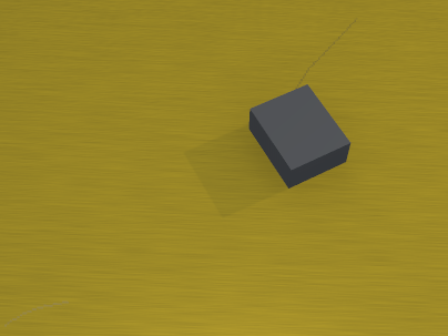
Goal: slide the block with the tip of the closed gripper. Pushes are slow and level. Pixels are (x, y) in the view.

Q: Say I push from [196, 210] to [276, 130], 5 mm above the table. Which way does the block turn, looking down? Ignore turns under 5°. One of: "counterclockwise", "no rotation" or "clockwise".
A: clockwise
